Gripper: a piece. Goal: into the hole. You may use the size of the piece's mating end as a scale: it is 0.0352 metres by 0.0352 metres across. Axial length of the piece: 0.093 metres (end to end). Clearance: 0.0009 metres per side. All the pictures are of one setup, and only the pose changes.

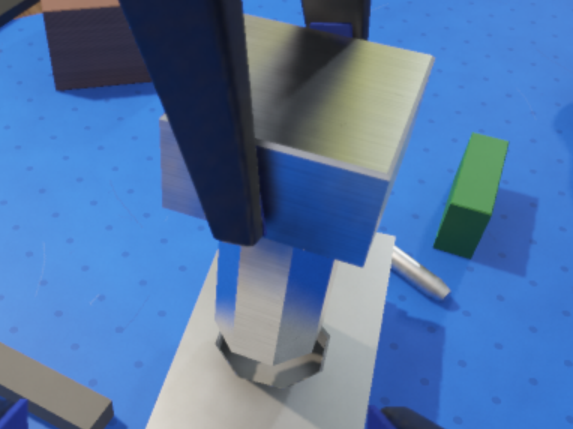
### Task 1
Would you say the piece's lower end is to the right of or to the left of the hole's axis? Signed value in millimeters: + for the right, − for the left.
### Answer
-2.5
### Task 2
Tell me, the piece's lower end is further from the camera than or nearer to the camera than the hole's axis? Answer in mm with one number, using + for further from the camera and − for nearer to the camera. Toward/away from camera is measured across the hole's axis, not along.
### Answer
0.3
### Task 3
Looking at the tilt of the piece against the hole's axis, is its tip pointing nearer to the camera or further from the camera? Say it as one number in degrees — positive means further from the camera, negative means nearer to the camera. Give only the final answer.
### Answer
0
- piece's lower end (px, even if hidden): [268, 323]
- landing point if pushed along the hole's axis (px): [266, 338]

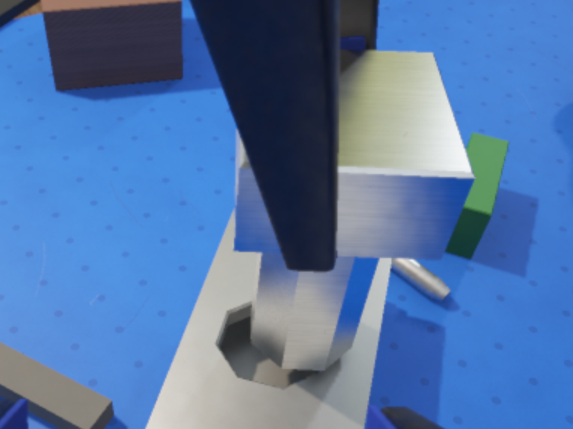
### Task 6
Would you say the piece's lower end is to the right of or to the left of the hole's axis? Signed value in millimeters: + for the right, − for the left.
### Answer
8.8
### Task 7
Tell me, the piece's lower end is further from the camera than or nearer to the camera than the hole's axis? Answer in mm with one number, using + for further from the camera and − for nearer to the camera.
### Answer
4.4
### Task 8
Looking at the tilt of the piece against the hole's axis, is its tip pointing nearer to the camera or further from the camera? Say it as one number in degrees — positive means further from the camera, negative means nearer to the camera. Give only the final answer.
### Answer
0
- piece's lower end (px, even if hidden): [299, 331]
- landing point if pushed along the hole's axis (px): [299, 335]

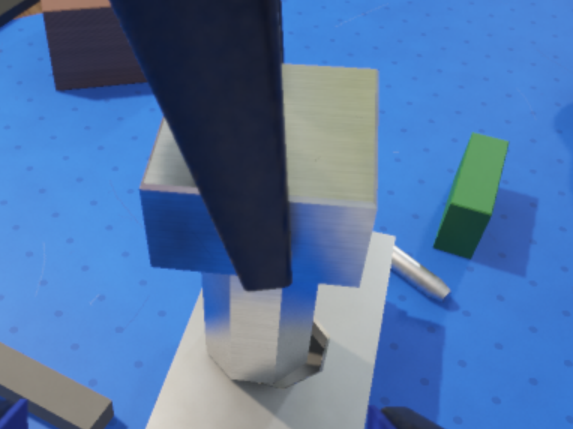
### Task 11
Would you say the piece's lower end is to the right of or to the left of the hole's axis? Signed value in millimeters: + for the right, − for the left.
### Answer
-5.1
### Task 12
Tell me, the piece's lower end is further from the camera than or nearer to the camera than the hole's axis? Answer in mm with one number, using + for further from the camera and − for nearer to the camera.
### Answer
-2.7
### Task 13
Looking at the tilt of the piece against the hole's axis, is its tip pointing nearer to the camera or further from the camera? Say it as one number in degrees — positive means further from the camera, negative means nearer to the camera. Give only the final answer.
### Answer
2
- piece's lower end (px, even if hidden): [258, 341]
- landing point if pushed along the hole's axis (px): [258, 343]

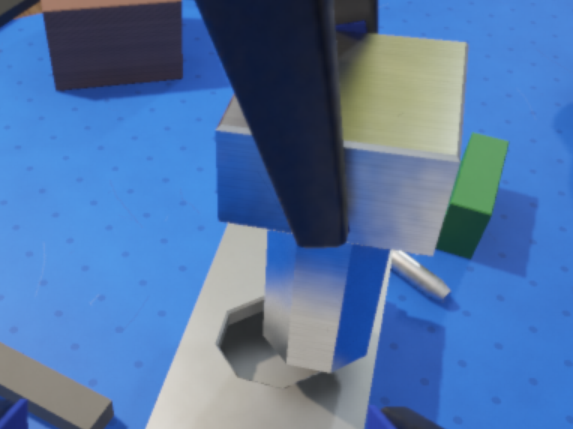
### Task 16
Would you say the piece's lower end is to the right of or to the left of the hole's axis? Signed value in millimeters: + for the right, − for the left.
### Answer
14.5
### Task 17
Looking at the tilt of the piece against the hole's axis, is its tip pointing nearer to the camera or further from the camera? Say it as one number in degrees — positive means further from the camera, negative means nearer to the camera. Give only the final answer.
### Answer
-2
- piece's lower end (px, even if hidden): [317, 331]
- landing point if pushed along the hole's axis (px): [313, 347]

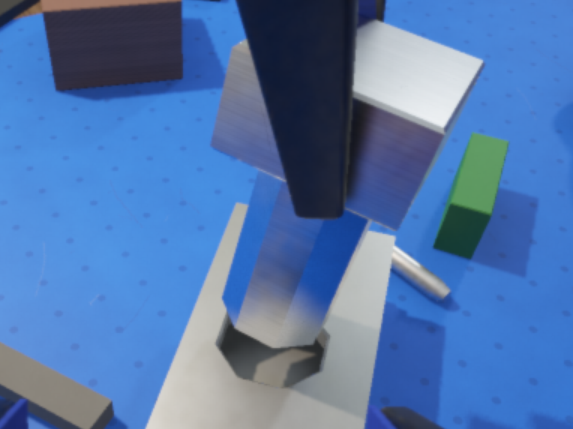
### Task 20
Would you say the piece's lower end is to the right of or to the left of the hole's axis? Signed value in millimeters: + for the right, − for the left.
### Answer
-1.4
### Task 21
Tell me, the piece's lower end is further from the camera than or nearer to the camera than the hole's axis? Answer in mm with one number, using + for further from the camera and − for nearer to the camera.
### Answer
4.0
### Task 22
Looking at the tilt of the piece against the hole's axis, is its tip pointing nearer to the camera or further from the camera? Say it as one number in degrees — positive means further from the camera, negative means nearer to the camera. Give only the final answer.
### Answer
-8
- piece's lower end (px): [273, 311]
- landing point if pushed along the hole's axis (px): [270, 330]

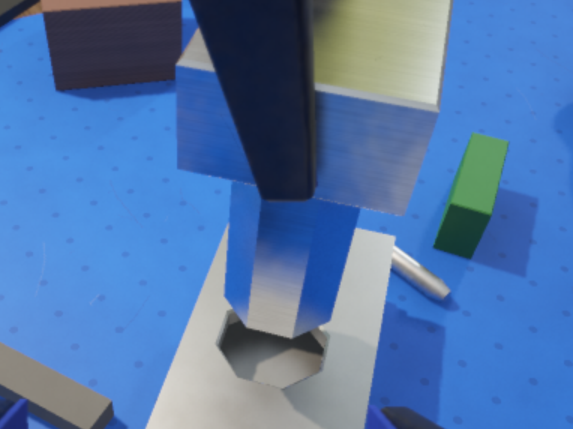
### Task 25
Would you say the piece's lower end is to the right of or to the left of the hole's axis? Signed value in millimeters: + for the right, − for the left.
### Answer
0.0
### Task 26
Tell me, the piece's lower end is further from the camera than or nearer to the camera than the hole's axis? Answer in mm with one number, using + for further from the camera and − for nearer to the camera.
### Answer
0.0
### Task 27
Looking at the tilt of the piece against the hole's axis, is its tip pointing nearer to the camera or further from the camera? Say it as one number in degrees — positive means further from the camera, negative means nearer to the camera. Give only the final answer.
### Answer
0
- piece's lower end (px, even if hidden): [280, 294]
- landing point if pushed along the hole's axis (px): [273, 340]

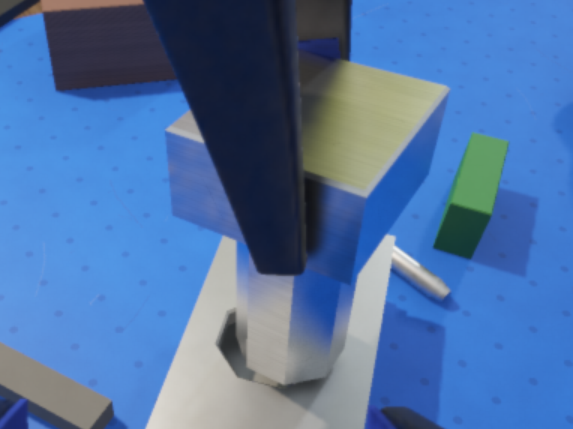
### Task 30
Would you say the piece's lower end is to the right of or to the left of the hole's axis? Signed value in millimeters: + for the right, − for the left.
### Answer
6.0
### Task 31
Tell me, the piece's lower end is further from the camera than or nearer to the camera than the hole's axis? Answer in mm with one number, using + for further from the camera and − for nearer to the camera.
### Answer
-1.8
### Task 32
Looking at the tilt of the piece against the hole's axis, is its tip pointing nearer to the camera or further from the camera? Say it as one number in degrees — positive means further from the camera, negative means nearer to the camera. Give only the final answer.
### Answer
-3
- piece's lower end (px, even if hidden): [289, 344]
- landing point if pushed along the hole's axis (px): [288, 347]

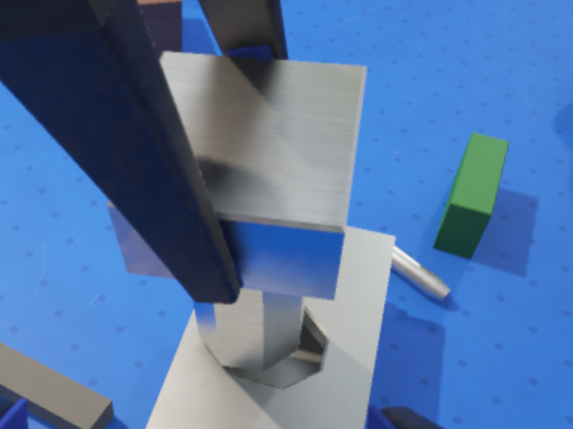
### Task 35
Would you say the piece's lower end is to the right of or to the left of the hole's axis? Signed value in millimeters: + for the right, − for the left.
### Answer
-8.4
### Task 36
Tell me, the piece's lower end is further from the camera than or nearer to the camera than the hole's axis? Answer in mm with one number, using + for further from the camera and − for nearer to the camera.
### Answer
1.3
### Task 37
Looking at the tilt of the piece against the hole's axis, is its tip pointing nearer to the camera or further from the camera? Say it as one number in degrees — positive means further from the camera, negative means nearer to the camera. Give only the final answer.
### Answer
9
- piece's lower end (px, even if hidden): [251, 326]
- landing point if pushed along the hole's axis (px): [250, 333]
